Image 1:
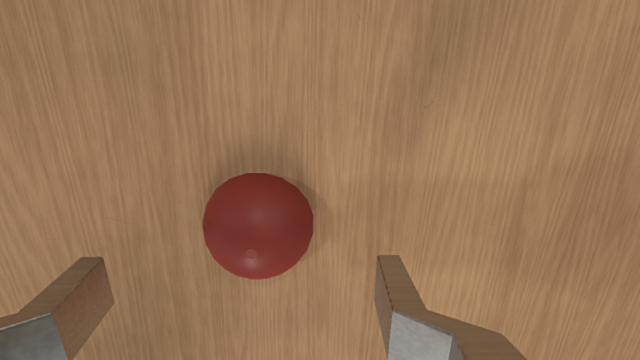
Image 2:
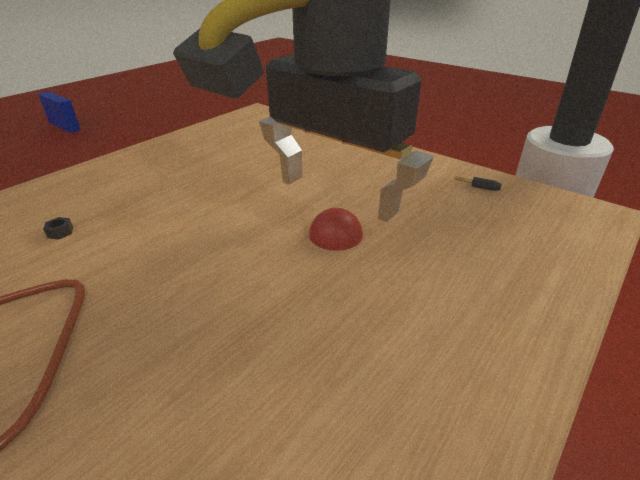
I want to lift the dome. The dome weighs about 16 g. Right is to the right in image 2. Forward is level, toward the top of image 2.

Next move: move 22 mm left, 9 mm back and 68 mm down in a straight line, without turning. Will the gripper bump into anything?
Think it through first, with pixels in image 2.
Path of the gripper's tip: (337, 196) to (312, 266)
Height above the table: 38 mm to -29 mm
After 42 mm, a finger hits the table at (290, 217).
Answer: Yes
